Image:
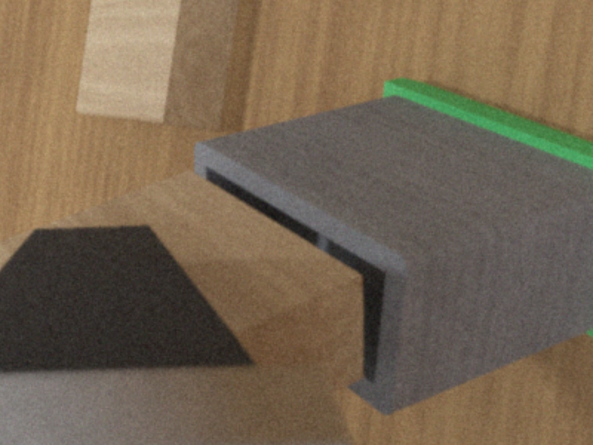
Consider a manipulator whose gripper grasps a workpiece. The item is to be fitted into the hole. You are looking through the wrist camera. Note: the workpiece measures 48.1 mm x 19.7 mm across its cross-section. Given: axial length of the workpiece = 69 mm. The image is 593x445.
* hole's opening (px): (282, 265)
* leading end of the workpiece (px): (273, 262)
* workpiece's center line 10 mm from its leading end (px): (226, 283)
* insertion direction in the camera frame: [0.88, -0.22, 0.41]
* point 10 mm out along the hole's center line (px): (236, 280)
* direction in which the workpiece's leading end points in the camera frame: [0.87, -0.33, 0.36]
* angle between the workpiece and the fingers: 62 degrees
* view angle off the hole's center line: 56 degrees
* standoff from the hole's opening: 2.1 mm
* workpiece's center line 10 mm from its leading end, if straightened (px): (226, 277)
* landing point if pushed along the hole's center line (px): (282, 259)
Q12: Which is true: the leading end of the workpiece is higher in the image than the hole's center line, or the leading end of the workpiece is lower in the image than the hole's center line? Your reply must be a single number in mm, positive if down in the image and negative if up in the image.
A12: -1.0
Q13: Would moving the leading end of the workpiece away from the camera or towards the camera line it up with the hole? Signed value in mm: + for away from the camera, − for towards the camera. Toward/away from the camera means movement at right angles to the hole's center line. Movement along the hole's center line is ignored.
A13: +0.7
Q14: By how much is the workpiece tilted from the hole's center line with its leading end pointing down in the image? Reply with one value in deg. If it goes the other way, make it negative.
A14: -5
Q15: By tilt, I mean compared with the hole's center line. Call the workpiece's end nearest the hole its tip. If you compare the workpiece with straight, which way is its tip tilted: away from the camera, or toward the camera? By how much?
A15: Toward the camera, 4 degrees
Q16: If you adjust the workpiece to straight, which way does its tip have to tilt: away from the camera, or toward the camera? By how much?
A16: Away from the camera, 4 degrees
